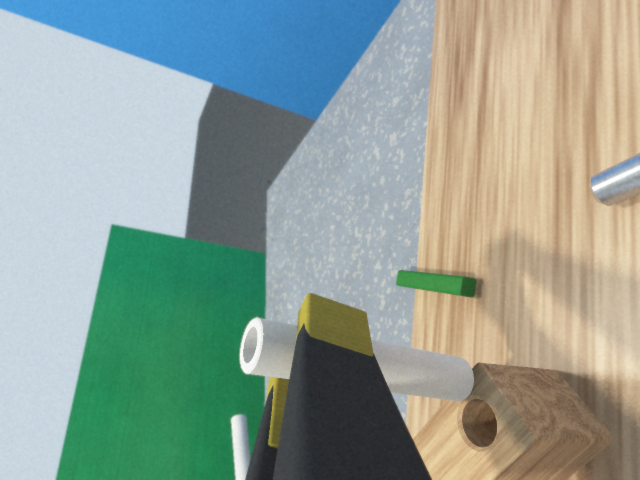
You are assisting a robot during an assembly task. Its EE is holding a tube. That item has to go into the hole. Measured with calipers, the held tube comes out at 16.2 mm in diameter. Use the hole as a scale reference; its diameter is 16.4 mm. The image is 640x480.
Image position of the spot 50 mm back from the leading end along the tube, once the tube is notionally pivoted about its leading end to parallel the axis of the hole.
(344, 370)

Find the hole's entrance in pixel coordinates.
(476, 422)

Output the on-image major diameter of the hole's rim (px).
49 px

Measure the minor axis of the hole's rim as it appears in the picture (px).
34 px

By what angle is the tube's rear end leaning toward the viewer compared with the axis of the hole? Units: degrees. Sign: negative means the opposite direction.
2

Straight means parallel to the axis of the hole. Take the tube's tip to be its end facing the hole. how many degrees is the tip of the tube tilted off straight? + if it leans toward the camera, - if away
-2°

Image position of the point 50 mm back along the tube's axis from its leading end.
(348, 360)

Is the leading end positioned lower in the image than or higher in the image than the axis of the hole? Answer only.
higher

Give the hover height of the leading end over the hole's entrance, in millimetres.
4 mm

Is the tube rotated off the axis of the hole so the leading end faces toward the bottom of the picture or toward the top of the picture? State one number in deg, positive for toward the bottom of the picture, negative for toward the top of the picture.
4

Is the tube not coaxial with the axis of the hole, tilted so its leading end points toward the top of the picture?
no

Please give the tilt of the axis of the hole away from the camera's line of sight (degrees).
43 degrees

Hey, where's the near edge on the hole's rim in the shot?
(494, 424)

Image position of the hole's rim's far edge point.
(459, 421)

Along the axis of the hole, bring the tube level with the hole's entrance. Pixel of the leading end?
(464, 379)

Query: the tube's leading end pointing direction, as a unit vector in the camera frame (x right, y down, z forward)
[0.86, 0.26, 0.44]

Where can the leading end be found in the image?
(456, 378)

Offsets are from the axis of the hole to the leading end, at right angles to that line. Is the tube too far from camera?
Yes

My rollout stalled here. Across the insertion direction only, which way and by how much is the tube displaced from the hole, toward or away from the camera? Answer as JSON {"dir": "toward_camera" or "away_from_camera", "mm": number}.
{"dir": "away_from_camera", "mm": 4}

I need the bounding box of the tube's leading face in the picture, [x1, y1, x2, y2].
[441, 356, 473, 401]

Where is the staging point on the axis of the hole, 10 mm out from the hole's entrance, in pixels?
(455, 422)

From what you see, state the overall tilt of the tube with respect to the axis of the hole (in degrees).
4 degrees
